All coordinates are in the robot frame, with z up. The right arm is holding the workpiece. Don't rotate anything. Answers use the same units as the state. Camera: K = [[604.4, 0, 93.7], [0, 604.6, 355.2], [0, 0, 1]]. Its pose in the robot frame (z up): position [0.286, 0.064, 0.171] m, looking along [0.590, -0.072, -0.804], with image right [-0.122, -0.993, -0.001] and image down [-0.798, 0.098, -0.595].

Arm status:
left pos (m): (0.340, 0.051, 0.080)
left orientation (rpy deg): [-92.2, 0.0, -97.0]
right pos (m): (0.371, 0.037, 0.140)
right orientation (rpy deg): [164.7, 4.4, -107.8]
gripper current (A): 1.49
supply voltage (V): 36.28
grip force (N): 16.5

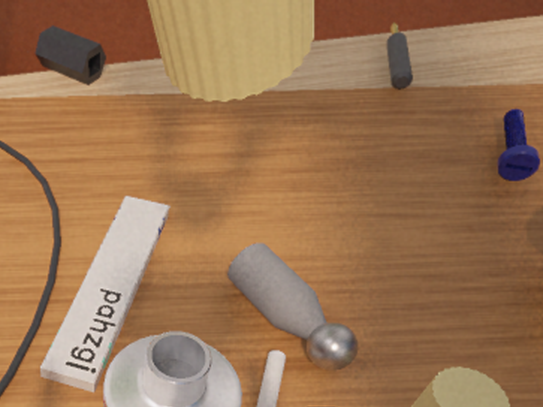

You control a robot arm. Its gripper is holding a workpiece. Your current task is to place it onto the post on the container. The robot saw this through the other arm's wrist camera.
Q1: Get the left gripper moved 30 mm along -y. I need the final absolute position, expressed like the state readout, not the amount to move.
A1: (0.340, 0.021, 0.080)
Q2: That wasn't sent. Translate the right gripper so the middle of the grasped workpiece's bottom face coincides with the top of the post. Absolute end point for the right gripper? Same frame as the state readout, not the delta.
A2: (0.367, 0.038, 0.069)
